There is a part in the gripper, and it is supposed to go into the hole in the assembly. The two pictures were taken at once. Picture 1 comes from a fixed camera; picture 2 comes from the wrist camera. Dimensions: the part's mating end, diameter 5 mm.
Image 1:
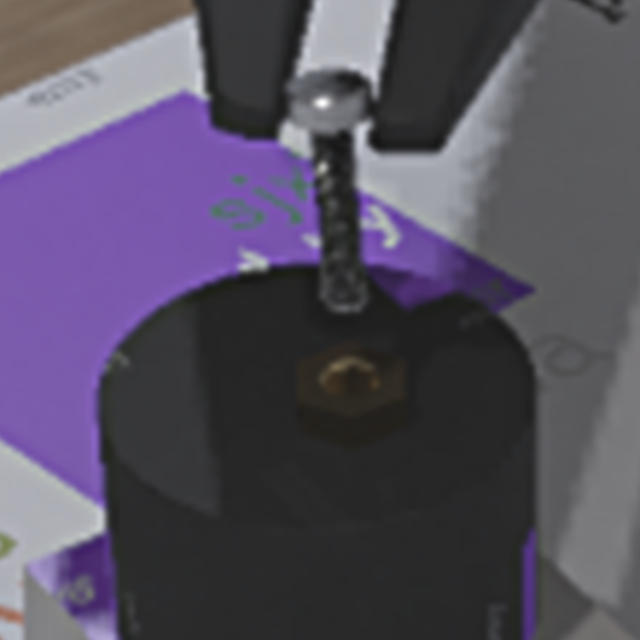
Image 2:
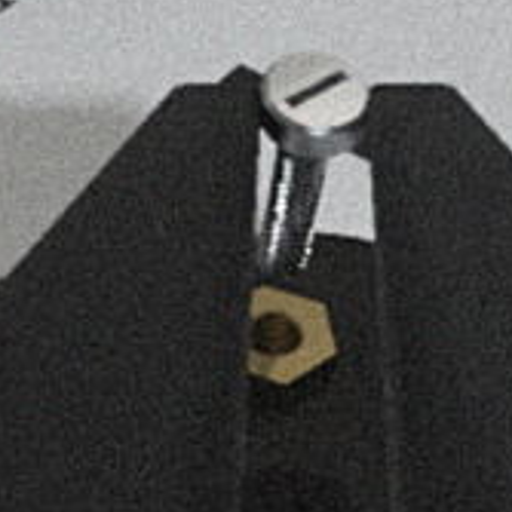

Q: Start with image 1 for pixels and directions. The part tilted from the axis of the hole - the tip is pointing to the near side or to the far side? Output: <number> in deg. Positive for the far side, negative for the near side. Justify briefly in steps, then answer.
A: If it were straight, the part would be seen about 54° from end-on
It's seen about 65° from end-on
Its back end leans 65 - 54 = 11° to the far side, so its tip points to the near side
Answer: -11
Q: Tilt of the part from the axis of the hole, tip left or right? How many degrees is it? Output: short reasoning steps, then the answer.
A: Tip at [346, 301]
20 mm back along its center line: [331, 131]
If it were straight, that would be at [341, 148]
The difference has a component of 9.0 px left
At about 9.38 px/mm, that's 9.0 / 9.38 = 1.0 mm
Its back end leans asin(1.0 / 20) = 3° that way, so its tip points right
Answer: 3° right
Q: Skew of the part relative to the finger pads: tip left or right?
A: right
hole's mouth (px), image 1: [350, 378]
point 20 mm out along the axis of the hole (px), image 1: [345, 229]
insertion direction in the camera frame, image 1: [0.05, 0.81, 0.58]
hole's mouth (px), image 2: [274, 333]
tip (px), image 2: [280, 259]
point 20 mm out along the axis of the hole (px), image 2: [283, 189]
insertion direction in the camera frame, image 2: [-0.06, 0.77, 0.63]
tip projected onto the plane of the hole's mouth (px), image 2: [275, 332]
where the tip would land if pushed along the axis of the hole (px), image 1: [349, 379]
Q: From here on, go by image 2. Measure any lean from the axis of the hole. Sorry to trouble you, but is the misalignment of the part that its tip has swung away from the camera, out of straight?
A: Yes
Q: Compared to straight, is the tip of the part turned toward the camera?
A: No
